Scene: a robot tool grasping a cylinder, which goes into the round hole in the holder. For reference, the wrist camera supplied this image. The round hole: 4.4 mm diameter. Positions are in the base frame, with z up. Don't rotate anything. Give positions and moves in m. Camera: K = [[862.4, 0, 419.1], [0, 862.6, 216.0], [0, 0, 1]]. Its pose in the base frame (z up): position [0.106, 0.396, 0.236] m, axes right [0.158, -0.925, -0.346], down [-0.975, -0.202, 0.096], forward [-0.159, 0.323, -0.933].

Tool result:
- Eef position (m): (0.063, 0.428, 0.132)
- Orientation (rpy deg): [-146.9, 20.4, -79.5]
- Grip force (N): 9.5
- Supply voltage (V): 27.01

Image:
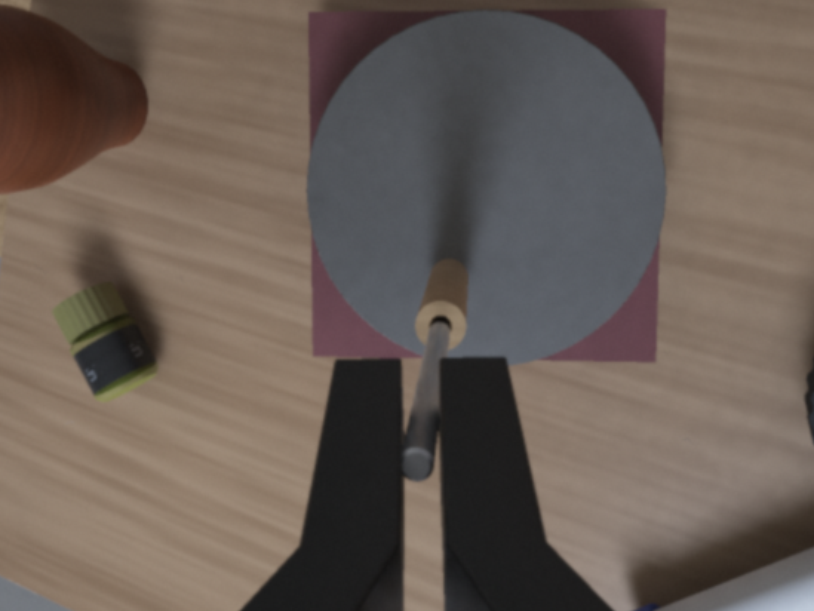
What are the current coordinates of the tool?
(0.063, 0.428, 0.132)

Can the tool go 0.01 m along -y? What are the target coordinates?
(0.063, 0.418, 0.132)

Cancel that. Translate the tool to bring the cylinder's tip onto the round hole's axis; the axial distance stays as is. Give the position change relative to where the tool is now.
(0.000, 0.000, 0.000)
